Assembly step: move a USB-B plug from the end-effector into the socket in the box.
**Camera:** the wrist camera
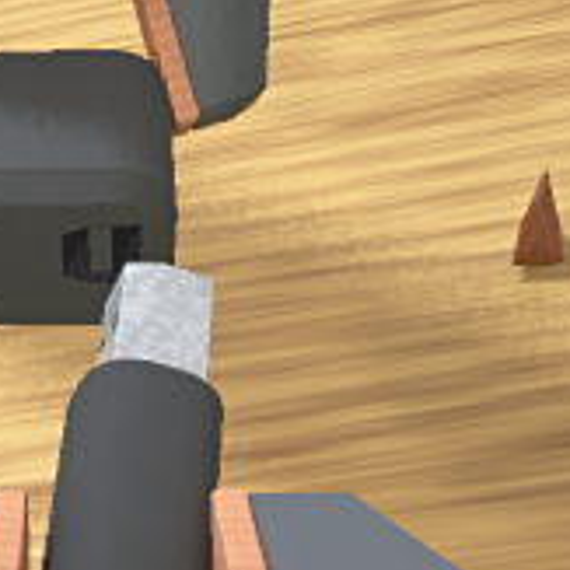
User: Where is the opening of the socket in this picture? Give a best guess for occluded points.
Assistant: [101, 255]

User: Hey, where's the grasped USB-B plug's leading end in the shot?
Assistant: [156, 293]

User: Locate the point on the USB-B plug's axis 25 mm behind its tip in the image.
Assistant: [128, 548]

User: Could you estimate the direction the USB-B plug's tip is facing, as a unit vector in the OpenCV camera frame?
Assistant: [0.15, -0.77, 0.62]

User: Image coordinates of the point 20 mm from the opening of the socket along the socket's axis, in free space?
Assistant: [103, 419]

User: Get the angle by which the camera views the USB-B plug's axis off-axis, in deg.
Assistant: 49°

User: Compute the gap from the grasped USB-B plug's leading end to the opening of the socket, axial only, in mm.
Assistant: 14 mm

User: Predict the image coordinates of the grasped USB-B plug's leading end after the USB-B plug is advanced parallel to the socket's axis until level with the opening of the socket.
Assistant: [150, 179]

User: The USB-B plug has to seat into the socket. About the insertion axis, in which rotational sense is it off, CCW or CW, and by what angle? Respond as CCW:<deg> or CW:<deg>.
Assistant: CW:17

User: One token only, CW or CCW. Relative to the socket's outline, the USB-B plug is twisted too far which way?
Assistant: CW

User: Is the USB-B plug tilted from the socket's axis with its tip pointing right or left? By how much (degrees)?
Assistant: right, 7°

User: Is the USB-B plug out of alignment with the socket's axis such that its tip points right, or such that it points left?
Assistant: right

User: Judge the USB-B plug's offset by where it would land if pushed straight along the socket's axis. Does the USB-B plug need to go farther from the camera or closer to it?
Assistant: Farther from the camera, by 10 mm.

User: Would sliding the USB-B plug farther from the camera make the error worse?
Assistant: No
